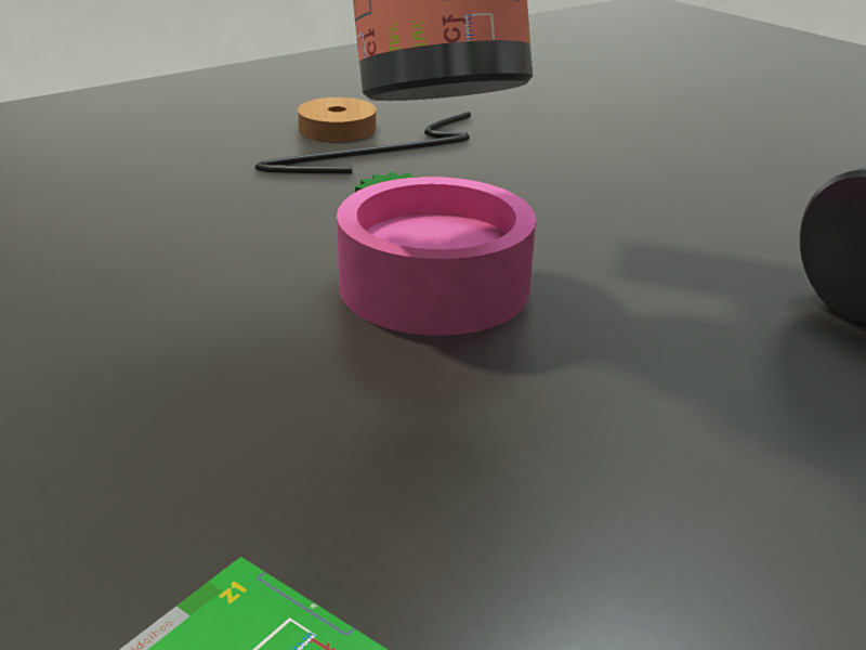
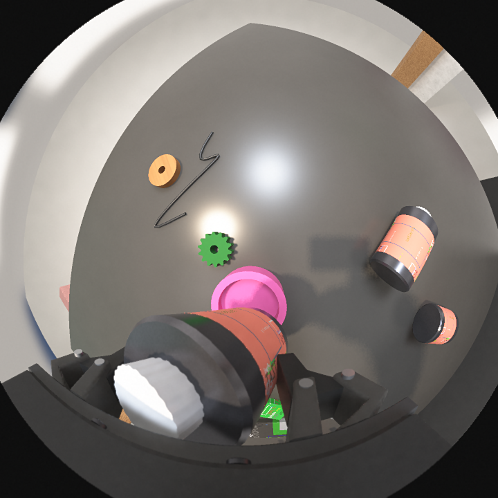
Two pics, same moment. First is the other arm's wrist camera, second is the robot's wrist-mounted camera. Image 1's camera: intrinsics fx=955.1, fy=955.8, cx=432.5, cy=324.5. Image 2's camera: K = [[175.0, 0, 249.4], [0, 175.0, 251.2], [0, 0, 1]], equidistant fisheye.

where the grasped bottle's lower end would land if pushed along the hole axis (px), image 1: (444, 225)
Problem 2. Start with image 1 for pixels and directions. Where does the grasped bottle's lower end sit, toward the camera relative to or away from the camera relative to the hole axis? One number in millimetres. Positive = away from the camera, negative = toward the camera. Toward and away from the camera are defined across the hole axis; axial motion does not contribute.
-9.1
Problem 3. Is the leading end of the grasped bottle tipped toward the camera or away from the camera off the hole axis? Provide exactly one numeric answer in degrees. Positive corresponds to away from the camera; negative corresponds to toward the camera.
-22
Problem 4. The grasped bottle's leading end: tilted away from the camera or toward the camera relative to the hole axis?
toward
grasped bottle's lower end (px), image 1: (448, 91)
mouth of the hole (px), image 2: (248, 308)
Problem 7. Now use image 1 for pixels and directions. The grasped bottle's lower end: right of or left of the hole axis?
right
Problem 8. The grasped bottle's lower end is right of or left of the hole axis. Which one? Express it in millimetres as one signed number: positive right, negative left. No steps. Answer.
2.8
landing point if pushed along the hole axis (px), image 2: (253, 316)
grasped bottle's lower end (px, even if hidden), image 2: (248, 345)
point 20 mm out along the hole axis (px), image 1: (437, 161)
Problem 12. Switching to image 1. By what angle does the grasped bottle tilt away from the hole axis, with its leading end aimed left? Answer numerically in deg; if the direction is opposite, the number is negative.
-7
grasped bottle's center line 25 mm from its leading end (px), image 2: (233, 355)
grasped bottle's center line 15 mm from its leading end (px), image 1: (443, 44)
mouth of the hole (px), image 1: (436, 214)
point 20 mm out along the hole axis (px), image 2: (245, 318)
